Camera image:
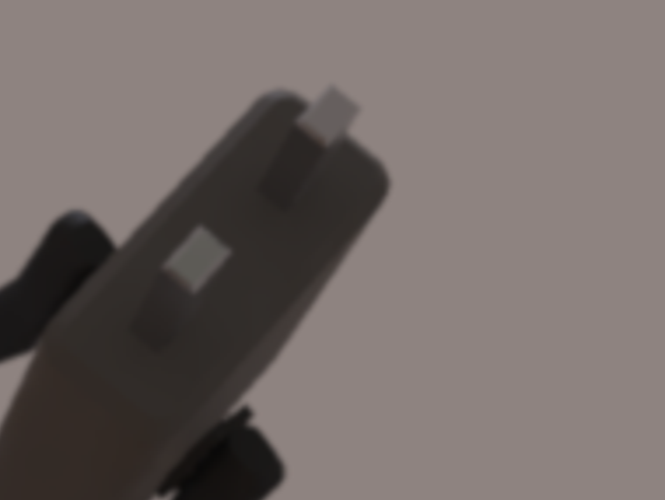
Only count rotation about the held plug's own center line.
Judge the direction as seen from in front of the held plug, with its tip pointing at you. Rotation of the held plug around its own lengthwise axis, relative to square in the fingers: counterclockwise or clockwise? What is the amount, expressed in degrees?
counterclockwise, 12°
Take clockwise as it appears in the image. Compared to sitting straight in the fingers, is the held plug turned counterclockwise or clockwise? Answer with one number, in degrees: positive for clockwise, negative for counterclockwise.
-12
